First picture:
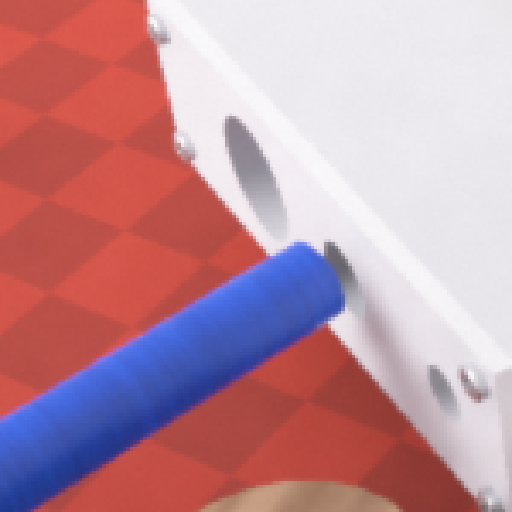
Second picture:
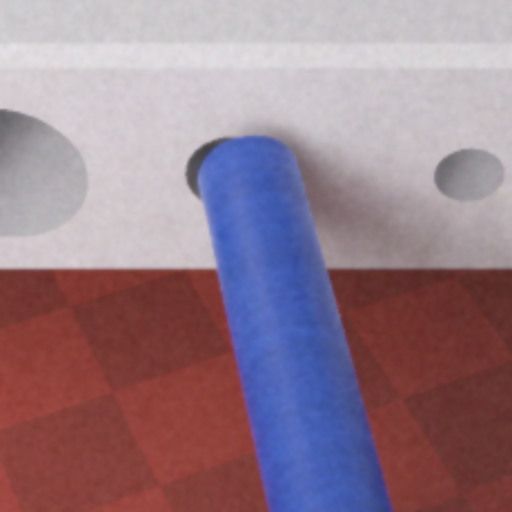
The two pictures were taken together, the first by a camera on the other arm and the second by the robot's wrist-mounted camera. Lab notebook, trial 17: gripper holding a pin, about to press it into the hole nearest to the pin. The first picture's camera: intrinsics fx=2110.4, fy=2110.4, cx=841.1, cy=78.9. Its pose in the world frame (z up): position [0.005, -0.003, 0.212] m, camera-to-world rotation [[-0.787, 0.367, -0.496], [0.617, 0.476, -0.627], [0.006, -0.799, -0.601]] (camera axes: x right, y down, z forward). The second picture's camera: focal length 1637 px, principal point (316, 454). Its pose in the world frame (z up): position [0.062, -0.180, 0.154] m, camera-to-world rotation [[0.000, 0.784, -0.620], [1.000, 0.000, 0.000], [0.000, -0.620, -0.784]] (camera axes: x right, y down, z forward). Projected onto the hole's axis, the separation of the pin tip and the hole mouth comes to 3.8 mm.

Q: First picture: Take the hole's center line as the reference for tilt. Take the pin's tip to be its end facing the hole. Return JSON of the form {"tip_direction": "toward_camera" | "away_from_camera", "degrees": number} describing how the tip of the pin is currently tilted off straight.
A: {"tip_direction": "away_from_camera", "degrees": 8}
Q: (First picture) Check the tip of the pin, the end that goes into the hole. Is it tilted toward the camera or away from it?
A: Away from it
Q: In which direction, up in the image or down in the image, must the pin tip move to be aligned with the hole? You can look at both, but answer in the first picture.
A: down
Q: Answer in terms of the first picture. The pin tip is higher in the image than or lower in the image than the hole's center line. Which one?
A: higher
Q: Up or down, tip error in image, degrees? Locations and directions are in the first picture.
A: Up 7°
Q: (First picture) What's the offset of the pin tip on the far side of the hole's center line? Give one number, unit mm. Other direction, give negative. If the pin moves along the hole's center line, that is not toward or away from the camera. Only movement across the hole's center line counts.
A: -3.5
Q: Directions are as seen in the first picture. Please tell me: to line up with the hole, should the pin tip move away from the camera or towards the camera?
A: away
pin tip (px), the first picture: (317, 278)
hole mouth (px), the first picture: (344, 279)
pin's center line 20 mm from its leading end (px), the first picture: (174, 367)
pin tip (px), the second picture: (248, 175)
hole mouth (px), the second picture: (235, 175)
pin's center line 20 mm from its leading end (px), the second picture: (283, 317)
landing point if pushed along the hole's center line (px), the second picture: (249, 150)
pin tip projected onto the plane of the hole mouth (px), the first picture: (346, 265)
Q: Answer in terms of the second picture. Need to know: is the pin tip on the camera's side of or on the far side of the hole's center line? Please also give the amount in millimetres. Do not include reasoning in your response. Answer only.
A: 3.5 mm to the camera's side
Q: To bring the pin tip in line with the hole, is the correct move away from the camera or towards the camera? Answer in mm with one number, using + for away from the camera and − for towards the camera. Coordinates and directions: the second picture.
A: 3.5
